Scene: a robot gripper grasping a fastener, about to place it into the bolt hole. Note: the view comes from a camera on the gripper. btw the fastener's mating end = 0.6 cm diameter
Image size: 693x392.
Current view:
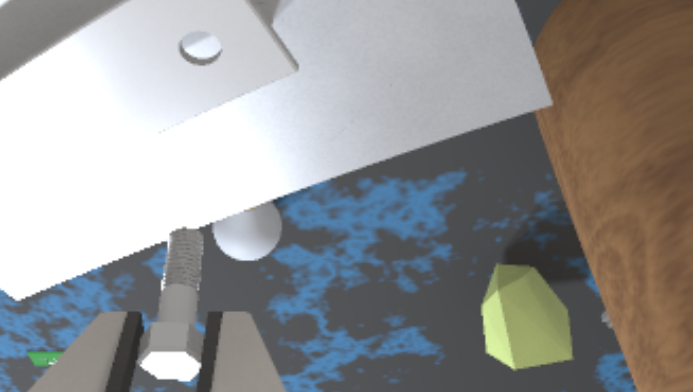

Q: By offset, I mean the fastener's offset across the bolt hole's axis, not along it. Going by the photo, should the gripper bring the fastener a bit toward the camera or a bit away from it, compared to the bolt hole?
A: A bit toward the camera, 21.6 mm.
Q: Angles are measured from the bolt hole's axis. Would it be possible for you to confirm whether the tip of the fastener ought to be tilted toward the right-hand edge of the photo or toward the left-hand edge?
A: It ought to be tilted toward the right-hand edge.
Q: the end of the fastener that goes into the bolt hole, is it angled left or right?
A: left
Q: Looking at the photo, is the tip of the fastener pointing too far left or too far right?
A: It's pointing too far left.
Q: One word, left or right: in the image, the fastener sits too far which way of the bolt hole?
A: right
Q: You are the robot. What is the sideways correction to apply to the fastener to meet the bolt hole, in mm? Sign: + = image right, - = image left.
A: -3.7 mm
